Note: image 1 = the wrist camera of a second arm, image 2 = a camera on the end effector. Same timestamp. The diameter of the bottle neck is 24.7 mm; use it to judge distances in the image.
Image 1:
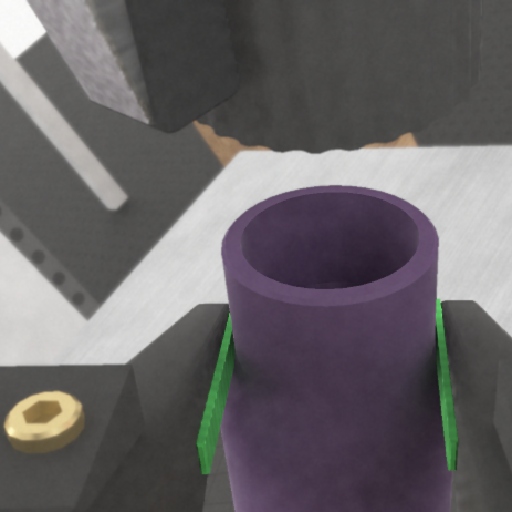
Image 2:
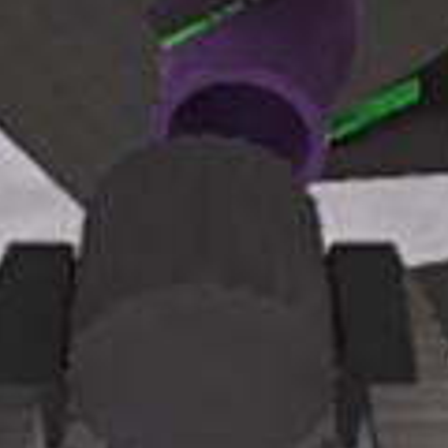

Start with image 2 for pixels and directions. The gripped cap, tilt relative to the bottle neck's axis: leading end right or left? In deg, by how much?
Left, 7.3°

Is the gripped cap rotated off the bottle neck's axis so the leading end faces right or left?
Left

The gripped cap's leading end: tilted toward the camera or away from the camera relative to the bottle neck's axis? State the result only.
Away

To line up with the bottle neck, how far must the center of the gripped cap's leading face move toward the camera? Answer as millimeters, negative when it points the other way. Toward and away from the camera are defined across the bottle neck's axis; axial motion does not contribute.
1.4

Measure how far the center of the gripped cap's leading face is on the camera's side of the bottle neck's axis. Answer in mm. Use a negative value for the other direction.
-1.4

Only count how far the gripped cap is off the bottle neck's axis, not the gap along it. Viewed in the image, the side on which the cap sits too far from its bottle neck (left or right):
Left

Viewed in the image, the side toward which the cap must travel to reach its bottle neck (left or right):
Right

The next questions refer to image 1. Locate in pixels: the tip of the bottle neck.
(330, 236)

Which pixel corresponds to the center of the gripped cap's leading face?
(331, 68)

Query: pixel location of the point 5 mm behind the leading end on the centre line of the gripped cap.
(326, 22)

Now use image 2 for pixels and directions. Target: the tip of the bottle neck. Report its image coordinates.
(238, 142)

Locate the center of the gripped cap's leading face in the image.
(201, 232)

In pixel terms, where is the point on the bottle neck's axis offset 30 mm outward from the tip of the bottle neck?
(210, 288)

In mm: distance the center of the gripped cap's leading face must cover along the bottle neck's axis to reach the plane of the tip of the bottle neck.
18.6 mm

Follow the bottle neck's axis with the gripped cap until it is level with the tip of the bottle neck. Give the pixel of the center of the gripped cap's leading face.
(219, 146)

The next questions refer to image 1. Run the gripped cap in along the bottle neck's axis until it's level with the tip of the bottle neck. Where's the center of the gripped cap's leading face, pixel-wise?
(338, 223)

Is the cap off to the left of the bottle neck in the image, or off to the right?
It's off to the right.
